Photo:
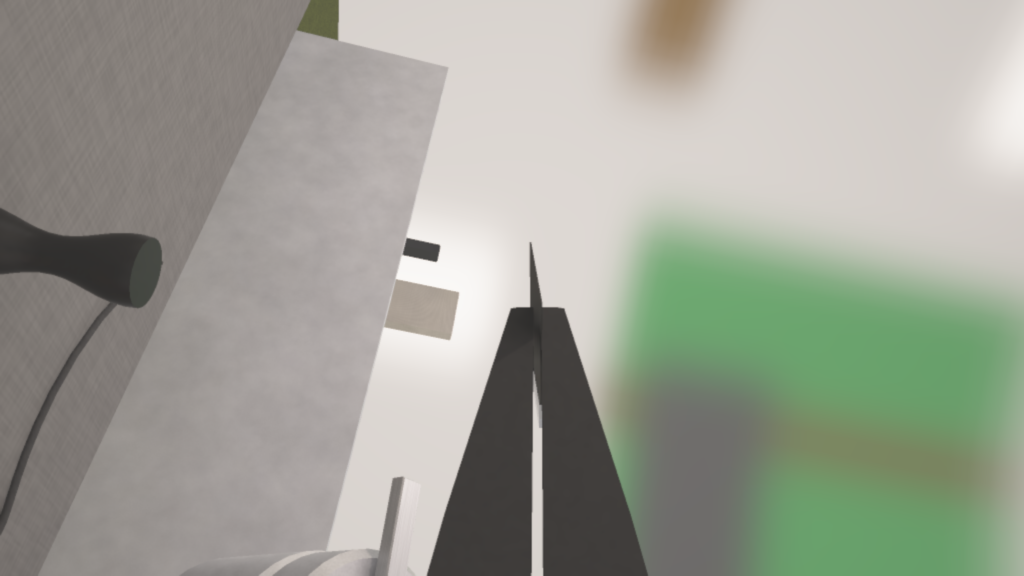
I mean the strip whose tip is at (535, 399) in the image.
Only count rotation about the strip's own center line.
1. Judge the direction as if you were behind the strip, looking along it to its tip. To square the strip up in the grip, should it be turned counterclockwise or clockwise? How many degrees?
8 degrees clockwise
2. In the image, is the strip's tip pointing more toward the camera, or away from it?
away
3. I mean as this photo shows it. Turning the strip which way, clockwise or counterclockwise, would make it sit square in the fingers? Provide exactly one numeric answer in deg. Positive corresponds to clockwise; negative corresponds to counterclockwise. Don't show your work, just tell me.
8
